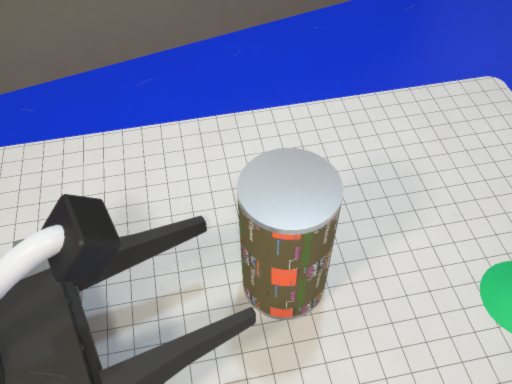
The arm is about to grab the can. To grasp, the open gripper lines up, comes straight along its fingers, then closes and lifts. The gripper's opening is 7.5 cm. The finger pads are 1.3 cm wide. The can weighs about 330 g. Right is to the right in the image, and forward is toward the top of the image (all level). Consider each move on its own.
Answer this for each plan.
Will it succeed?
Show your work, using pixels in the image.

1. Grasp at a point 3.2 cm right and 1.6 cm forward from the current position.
Open fingertips: [250, 208] and [300, 287]
Their height above the table: 6.1 cm
Way in: clear.
The fingers overlap it by 2.3 cm from their tips.
Width at the pads: 6.2 cm
Once gripped, the pads press on it about 20° from head-on.
Weight: about 330 g
Center of mass: [286, 240]
The pads can hold that.
Answer: Yes

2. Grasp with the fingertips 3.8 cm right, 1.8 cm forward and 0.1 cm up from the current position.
Open fingertips: [257, 206] and [308, 285]
Their height above the table: 6.2 cm
Way in: clear.
The fingers overlap it by 2.8 cm from their tips.
Width at the pads: 6.4 cm
Once gripped, the pads press on it about 10° from head-on.
Weight: about 330 g
Center of mass: [286, 240]
The pads can hold that.
Answer: Yes
